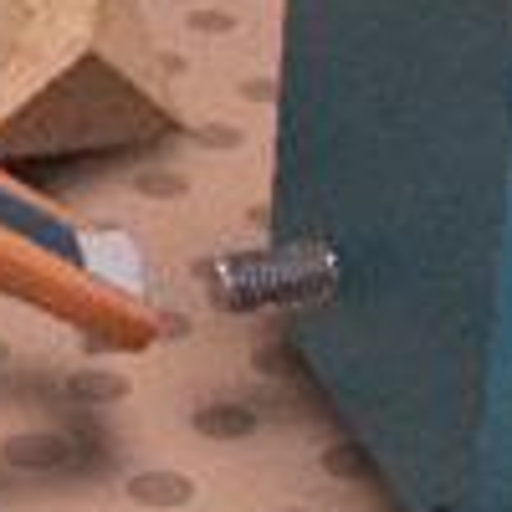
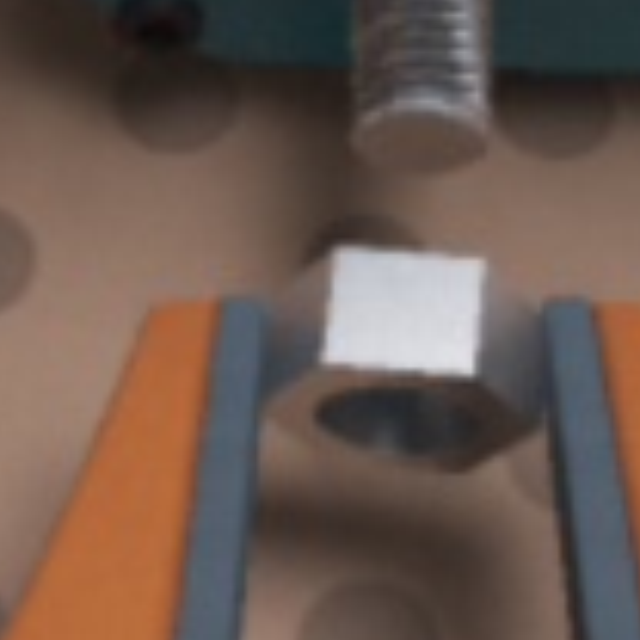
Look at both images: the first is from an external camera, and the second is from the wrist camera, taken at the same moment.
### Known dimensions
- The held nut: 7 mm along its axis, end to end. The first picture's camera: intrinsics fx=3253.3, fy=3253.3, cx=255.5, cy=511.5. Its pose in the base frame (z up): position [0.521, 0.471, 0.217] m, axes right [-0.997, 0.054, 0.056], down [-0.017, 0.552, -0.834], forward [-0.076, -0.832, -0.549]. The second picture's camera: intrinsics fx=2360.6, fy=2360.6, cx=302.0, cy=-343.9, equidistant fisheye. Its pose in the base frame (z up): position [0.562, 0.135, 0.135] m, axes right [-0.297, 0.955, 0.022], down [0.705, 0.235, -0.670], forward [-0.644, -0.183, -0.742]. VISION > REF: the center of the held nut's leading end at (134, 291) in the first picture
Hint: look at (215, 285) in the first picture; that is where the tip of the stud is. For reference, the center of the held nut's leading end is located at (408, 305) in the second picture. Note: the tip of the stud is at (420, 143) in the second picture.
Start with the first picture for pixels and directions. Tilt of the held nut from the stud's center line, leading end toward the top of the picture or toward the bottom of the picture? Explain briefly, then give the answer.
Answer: Leading end at (134, 291)
10 mm back along its center line: (53, 296)
If it were straight, that would be at (55, 300)
The difference has a component of 4.0 px toward the top of the picture
At about 8.32 px/mm, that's 4.0 / 8.32 = 0.5 mm
Its back end leans asin(0.5 / 10) = 3° that way, so its leading end points toward the bottom of the picture
=> Down
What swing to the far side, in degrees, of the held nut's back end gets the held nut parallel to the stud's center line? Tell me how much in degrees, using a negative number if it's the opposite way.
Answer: -4
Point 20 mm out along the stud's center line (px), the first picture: (57, 303)
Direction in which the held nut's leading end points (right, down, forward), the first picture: [0.97, -0.08, 0.23]
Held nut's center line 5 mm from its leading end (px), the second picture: (399, 389)
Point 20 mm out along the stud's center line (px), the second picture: (419, 478)
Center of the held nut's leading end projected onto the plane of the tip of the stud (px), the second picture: (408, 142)
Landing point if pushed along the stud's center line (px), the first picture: (213, 281)
